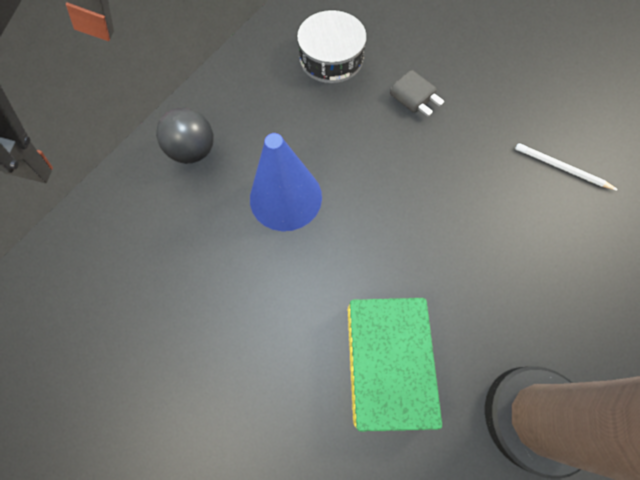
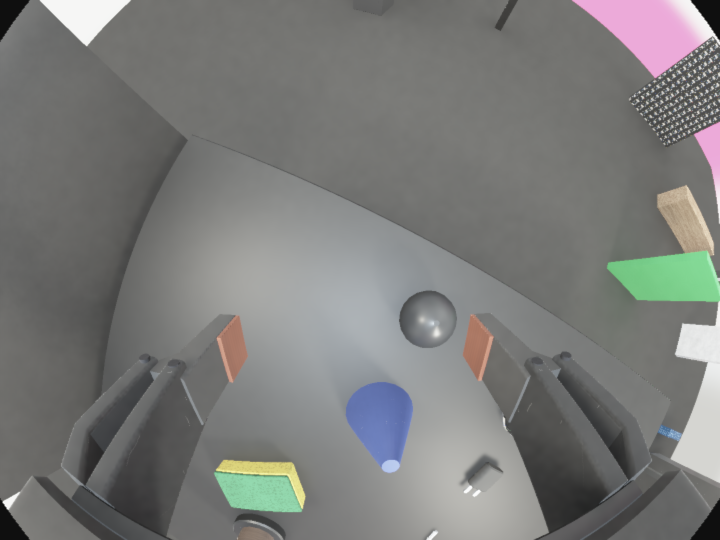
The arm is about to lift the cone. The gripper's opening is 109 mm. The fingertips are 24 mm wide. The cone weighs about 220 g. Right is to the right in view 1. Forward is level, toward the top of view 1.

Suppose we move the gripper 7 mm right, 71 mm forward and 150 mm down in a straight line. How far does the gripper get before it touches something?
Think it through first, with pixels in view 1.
Path of the gripper's tip: (64, 94) to (172, 138)
Height above the table: 180 mm to 30 mm
Nothing is in the way.
Answer: All the way
